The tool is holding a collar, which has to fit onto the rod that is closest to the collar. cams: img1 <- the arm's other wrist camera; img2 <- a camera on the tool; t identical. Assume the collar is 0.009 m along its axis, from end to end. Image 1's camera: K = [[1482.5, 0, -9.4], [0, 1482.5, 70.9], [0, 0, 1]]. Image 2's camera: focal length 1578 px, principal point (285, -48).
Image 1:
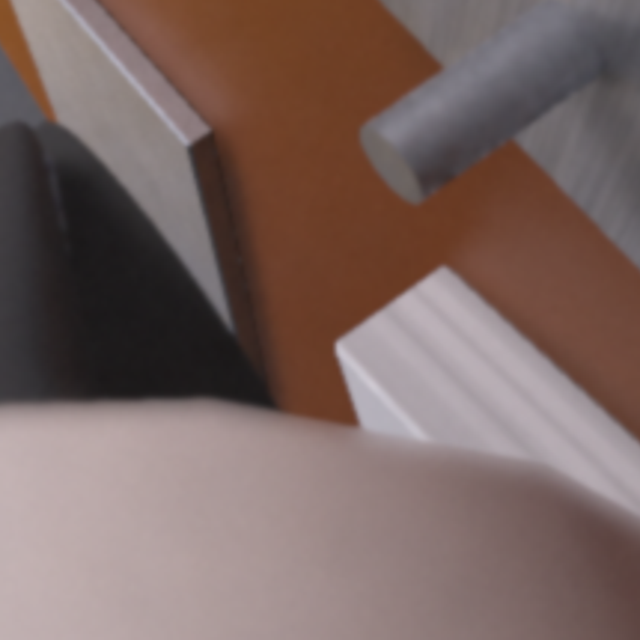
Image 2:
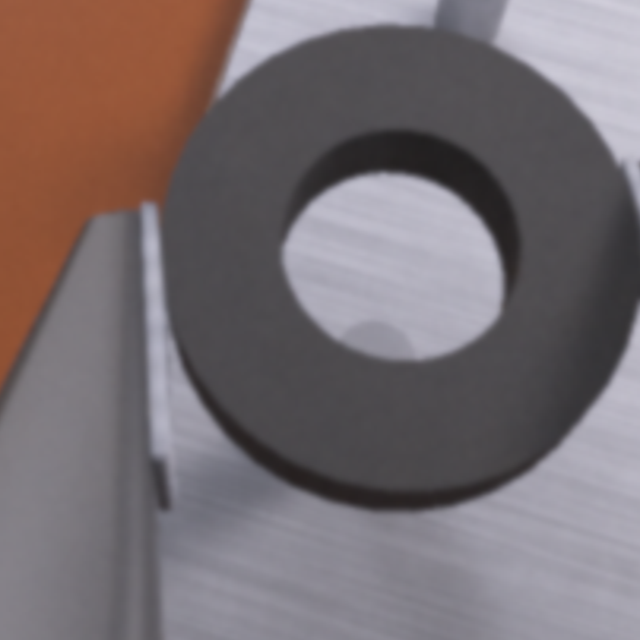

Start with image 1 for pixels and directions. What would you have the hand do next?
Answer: It's lined up and straight, so slide it straight on.
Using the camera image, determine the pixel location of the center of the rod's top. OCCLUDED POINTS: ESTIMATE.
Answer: (390, 165)
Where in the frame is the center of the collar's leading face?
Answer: (171, 301)
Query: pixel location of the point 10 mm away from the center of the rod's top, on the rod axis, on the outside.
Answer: (279, 242)
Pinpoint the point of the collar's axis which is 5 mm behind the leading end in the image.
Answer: (114, 341)
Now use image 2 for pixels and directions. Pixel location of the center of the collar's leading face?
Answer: (391, 279)
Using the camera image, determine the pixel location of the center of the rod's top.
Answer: (374, 362)
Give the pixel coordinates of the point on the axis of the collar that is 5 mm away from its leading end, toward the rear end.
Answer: (396, 257)
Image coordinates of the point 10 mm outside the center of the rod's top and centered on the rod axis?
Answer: (383, 329)
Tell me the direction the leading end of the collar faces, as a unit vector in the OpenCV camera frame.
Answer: [-0.02, 0.48, 0.88]
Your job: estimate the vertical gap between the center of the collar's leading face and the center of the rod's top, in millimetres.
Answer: 19 mm
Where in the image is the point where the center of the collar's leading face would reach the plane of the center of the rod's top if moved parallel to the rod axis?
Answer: (372, 346)
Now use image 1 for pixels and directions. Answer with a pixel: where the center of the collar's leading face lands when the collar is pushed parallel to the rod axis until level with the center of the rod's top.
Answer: (379, 156)
